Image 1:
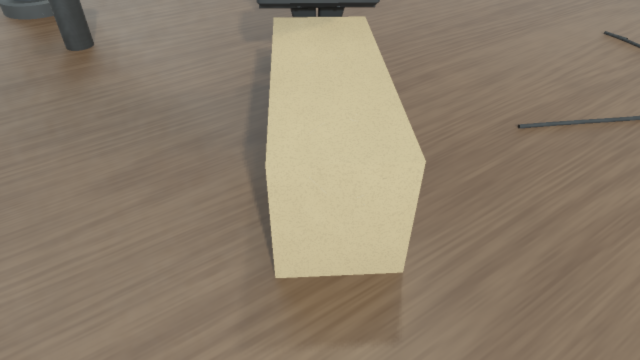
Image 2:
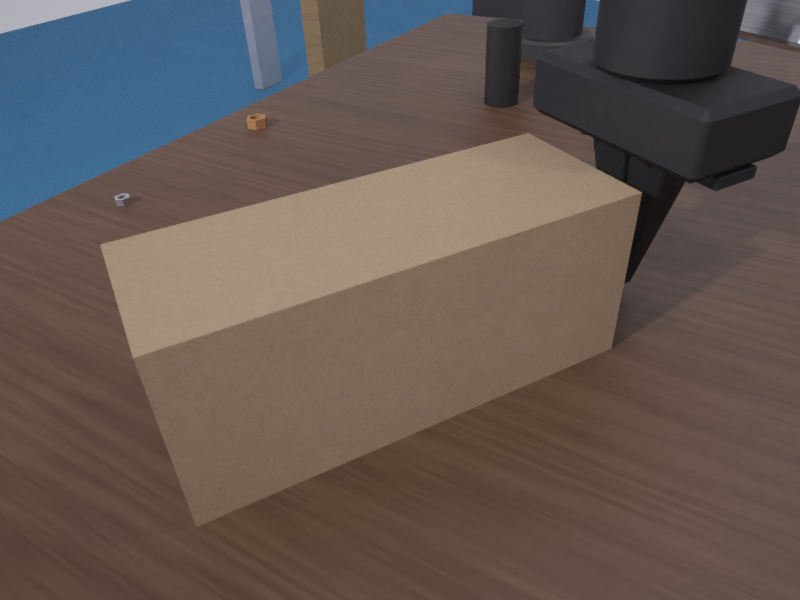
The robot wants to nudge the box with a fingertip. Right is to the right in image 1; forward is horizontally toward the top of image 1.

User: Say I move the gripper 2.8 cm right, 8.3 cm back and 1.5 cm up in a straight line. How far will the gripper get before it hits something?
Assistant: About 3.0 cm
